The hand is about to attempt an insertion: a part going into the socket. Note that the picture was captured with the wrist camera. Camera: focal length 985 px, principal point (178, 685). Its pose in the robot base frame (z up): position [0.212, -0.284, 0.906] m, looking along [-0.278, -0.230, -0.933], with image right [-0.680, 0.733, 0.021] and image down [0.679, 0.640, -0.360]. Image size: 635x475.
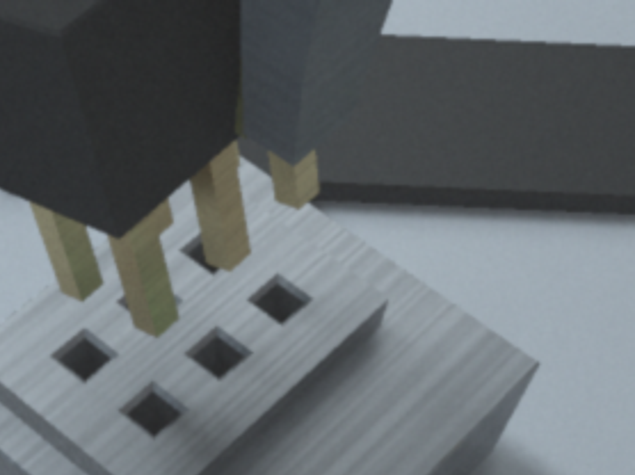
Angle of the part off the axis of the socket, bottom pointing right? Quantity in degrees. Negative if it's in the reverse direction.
13
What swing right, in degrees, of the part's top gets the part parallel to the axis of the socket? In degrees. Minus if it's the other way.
13
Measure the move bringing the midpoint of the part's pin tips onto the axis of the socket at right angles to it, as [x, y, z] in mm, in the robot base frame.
[-0.1, -0.5, 0.0]
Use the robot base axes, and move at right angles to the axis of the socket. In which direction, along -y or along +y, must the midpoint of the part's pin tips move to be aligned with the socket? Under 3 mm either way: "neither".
neither
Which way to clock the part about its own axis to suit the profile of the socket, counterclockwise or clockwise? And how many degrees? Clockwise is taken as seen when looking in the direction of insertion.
clockwise, 1°
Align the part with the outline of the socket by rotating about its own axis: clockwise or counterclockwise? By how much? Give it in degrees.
clockwise, 1°
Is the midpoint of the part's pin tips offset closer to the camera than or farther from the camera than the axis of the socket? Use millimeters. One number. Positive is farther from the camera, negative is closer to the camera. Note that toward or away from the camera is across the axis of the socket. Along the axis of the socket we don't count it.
0
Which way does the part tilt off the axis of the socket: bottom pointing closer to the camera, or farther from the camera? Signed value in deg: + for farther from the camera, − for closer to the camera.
-9
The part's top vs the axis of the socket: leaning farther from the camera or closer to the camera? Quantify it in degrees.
farther, 9°
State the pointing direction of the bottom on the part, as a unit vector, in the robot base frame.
[-0.03, 0.28, -0.96]
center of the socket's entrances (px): (183, 327)
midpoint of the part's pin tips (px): (190, 242)
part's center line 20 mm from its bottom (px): (150, 62)
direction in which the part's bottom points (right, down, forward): [0.20, 0.50, 0.84]
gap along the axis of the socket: 14 mm
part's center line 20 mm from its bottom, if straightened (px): (196, 79)
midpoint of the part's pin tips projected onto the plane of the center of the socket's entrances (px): (186, 329)
